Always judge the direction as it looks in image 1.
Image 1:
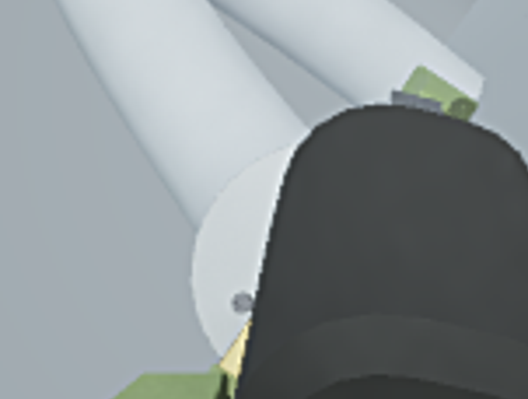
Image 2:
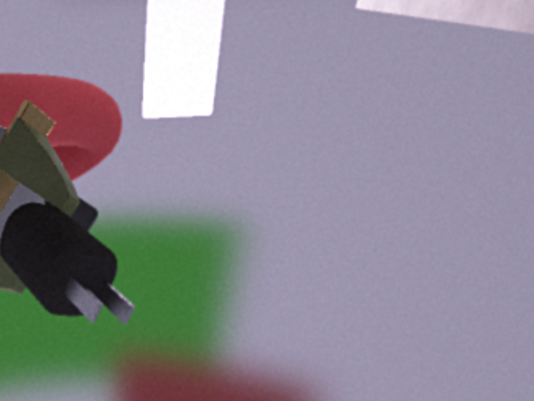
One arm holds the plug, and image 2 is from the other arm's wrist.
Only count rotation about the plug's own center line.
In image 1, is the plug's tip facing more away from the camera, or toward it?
away

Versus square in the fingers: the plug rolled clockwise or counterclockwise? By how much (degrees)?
17° clockwise
